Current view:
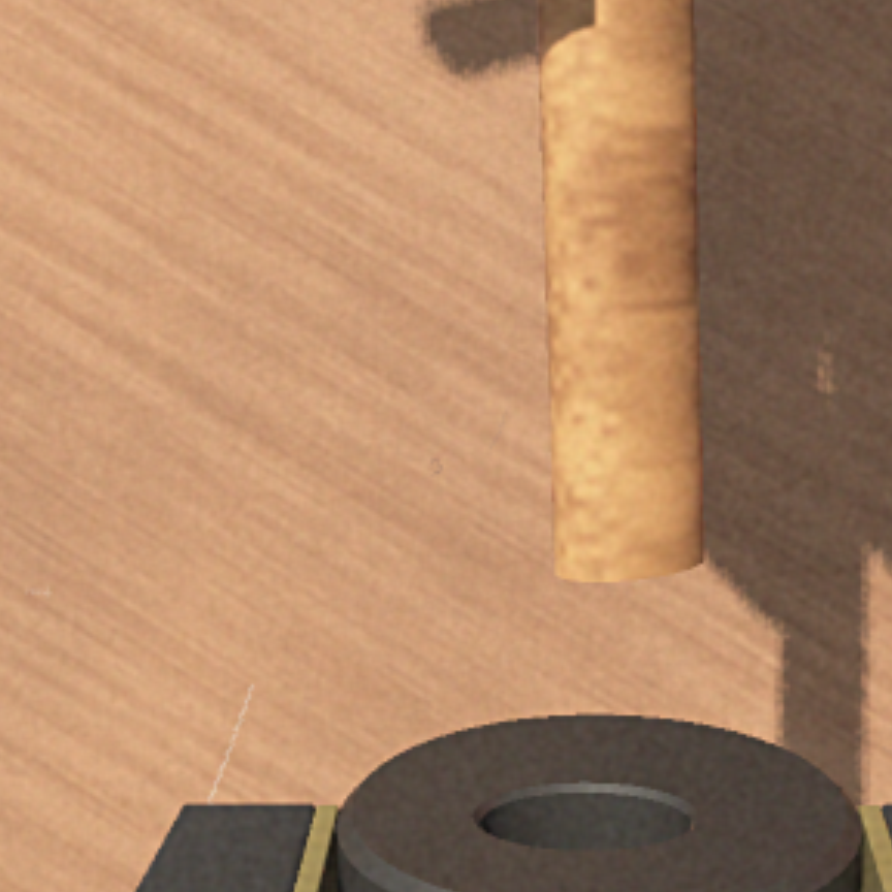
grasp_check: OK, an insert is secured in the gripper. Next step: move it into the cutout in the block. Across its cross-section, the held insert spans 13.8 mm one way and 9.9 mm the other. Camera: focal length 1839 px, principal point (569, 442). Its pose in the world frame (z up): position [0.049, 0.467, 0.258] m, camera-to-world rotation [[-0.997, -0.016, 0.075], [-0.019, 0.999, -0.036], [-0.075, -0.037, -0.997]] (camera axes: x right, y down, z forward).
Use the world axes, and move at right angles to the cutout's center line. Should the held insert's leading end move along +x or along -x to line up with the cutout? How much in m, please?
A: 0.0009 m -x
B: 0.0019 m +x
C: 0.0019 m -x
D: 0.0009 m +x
B

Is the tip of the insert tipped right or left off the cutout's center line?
right

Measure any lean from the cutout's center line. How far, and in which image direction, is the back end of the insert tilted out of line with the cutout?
1.7° to the left

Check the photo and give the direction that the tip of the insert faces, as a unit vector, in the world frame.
[-0.03, 0.98, -0.18]

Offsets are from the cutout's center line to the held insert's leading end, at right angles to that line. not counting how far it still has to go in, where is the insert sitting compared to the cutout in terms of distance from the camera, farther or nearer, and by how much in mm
farther, 24.0 mm

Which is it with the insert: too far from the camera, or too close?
Too far from the camera, 24.0 mm.

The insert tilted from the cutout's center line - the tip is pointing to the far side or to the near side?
near side

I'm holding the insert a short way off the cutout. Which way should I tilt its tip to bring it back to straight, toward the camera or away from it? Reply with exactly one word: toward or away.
away

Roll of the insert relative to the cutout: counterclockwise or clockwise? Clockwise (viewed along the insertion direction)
counterclockwise
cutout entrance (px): (585, 815)
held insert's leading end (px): (630, 565)
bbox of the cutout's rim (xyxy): [481, 785, 690, 847]
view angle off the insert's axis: 77.8 deg
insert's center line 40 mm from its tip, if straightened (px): (633, 54)
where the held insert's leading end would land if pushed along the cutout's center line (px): (629, 696)
